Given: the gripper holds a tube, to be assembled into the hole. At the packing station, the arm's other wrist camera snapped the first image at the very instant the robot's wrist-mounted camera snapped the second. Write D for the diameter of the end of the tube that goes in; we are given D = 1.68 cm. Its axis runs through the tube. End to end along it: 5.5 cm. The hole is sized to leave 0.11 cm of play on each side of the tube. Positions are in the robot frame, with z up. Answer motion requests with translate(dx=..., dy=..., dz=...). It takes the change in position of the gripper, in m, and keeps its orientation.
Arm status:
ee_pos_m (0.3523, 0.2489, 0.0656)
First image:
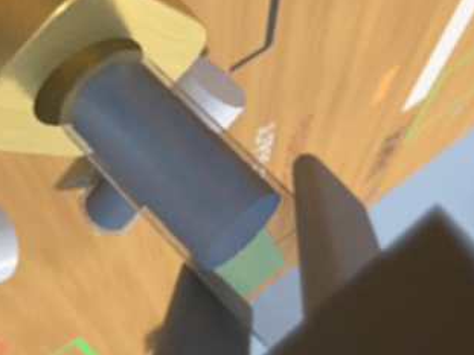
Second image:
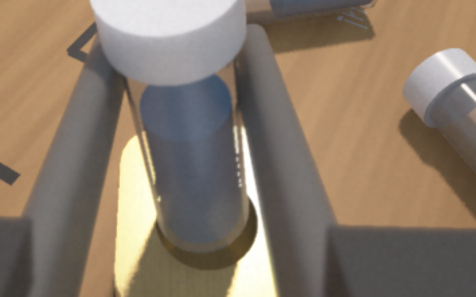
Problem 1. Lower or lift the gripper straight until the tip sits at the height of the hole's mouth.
translate(dx=0.0000, dy=0.0000, dz=-0.0024)

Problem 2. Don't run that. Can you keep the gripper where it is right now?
translate(dx=0.0000, dy=0.0000, dz=0.0000)
